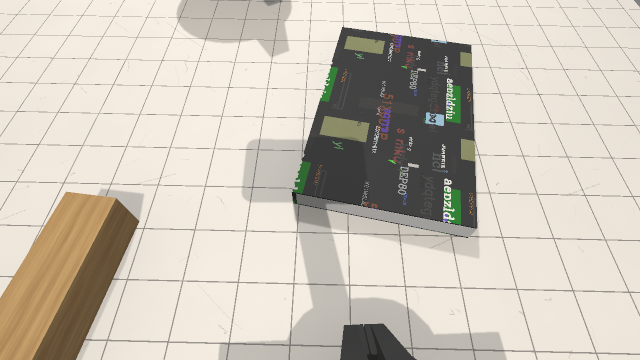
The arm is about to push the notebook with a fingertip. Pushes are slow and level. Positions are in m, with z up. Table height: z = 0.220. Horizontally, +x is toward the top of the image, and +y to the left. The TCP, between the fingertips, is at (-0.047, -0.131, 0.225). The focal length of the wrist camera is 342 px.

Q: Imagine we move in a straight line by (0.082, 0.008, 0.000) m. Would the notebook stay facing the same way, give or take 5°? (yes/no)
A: no
